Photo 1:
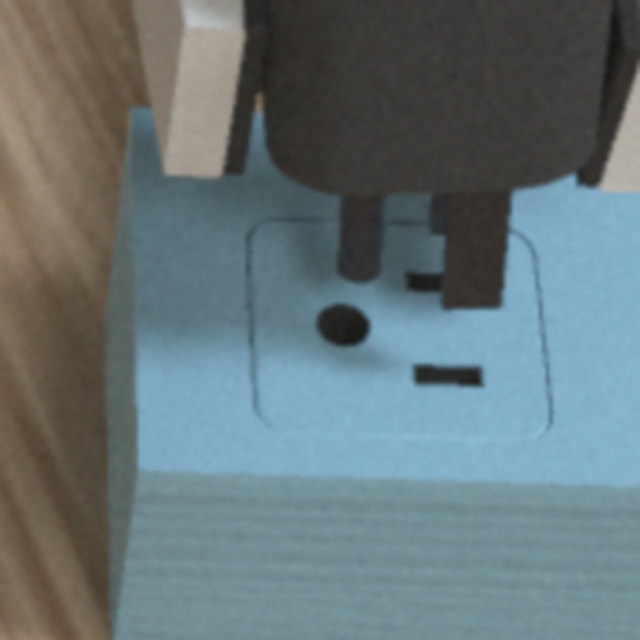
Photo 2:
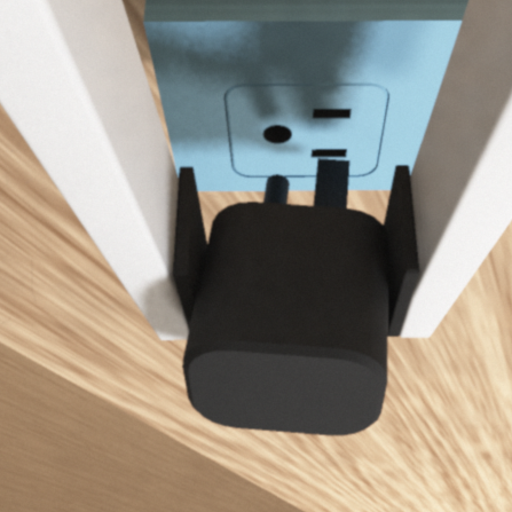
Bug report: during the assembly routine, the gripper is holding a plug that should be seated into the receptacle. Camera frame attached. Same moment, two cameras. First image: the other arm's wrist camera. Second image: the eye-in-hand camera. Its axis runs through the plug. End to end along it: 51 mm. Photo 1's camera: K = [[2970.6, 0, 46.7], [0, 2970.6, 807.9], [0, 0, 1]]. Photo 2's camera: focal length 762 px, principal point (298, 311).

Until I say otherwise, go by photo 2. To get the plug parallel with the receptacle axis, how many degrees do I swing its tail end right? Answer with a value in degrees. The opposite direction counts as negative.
5

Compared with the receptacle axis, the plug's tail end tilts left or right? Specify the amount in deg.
left, 5°

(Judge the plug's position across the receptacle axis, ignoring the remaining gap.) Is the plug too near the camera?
No

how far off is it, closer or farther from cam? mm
farther, 1.6 mm

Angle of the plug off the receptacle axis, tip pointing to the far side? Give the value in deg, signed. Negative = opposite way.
13

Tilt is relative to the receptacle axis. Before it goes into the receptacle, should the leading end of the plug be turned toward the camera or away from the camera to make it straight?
toward
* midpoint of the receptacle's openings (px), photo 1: (397, 327)
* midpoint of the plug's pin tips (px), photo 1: (415, 271)
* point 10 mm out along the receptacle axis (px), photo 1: (412, 267)
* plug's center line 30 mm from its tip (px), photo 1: (431, 24)
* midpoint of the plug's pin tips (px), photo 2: (306, 183)
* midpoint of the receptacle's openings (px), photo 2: (305, 134)
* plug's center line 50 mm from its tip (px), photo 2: (284, 391)
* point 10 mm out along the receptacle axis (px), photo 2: (306, 173)
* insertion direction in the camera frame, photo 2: [-0.02, -0.90, 0.44]
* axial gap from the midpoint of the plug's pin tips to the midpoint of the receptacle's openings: 11.3 mm
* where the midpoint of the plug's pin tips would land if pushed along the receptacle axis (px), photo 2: (305, 139)
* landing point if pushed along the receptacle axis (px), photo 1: (398, 338)

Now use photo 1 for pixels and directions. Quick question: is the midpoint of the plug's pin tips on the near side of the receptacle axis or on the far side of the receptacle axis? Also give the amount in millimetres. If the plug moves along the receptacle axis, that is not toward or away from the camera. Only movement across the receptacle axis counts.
near side, 1.5 mm

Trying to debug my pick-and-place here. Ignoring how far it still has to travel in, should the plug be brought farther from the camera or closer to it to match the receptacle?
Farther
